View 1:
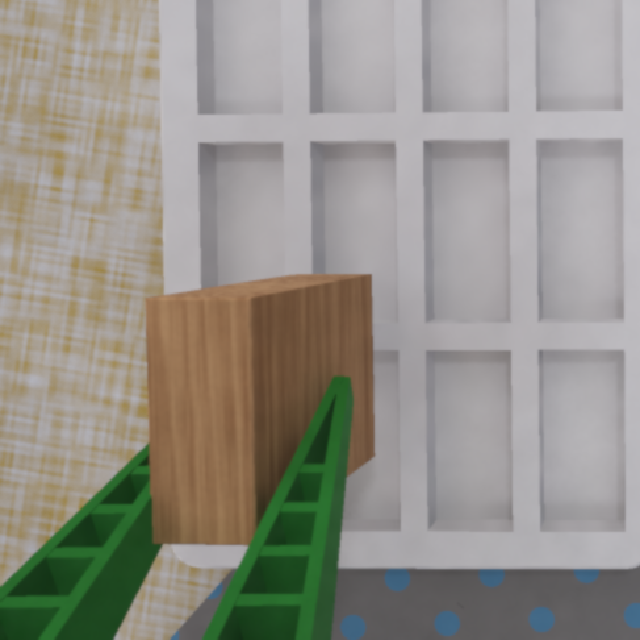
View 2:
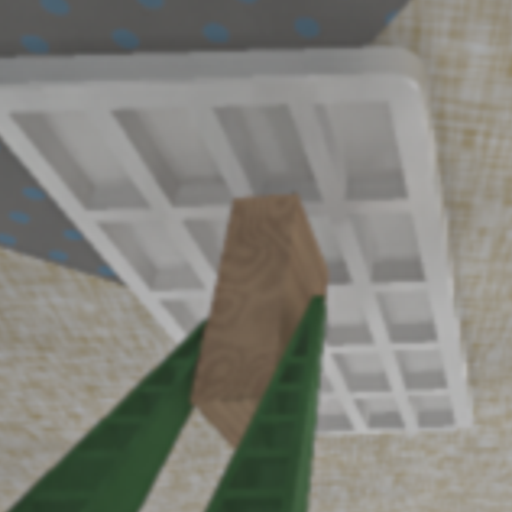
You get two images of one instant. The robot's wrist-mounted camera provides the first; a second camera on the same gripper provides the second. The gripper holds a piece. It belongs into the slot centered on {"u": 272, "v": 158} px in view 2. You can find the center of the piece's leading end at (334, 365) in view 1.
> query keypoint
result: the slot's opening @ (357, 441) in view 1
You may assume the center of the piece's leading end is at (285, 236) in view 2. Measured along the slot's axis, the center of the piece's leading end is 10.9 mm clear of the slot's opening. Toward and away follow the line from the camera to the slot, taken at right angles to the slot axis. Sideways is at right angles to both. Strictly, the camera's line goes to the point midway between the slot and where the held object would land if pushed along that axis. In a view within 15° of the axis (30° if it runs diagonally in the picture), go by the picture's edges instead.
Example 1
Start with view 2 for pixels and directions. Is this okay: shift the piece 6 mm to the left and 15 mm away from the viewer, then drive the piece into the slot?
No. That move goes the wrong way. Tilt the piece's back end 2° to the left, pivoting on its leading end. Shift the piece 6 mm to the left and 15 mm toward the viewer. Then guide it straight in.
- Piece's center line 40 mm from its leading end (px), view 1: (227, 410)
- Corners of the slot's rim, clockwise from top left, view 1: (313, 350), (398, 350), (400, 531), (316, 531)
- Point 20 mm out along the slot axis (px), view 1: (321, 467)
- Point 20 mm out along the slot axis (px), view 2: (256, 229)
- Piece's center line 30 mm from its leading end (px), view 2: (268, 351)
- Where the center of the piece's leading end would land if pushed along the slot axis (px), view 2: (292, 200)
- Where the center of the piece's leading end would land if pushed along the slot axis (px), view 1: (353, 356)
